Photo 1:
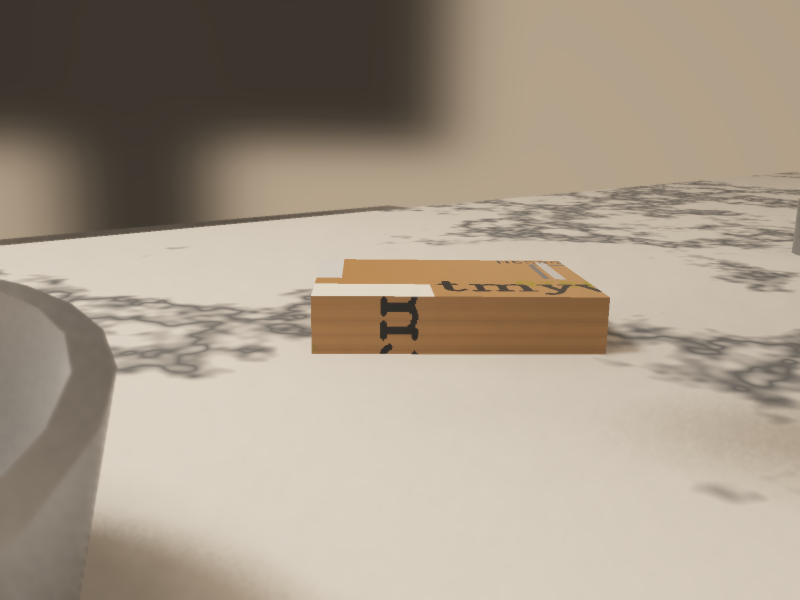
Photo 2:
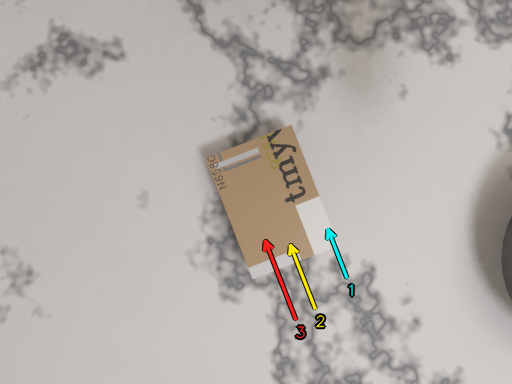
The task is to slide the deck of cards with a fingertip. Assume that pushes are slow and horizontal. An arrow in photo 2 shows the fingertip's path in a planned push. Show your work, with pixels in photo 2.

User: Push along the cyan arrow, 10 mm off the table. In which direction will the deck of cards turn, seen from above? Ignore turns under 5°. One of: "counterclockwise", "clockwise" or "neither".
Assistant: Center of mass: [271, 201]
Path: [346, 277] to [328, 229]
Looking along the push, its line passes 28 mm right of the center of mass.
Pushing on the right turns it counterclockwise.
Answer: counterclockwise
